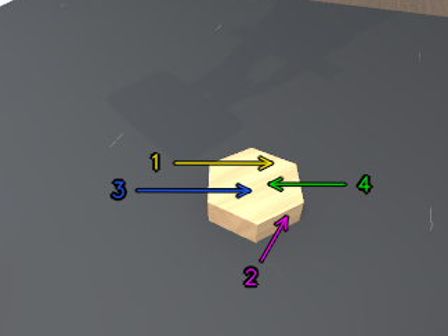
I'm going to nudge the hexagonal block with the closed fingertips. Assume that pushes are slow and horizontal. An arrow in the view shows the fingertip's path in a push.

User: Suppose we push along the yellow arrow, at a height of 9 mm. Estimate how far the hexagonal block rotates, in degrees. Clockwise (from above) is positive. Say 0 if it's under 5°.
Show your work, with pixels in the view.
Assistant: The push goes from (175, 163) to (271, 163).
In the view, it goes mostly right.
The center of mass is at (253, 191).
The push's line passes above the center of mass.
Pushing right, above the center of mass, turns it clockwise.
Answer: 45
